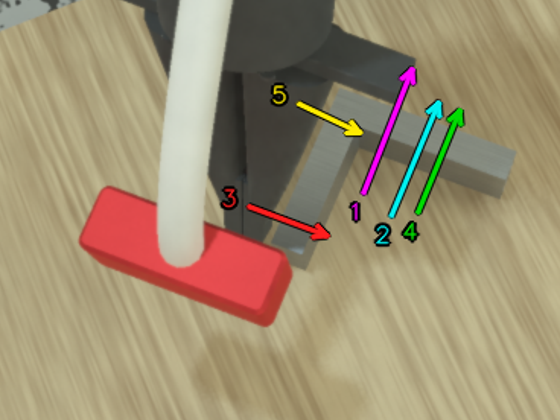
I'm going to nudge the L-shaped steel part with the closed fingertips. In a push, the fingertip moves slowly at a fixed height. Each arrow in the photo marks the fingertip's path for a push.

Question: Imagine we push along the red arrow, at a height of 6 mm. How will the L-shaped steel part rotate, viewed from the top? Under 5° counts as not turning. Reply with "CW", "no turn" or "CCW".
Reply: CCW
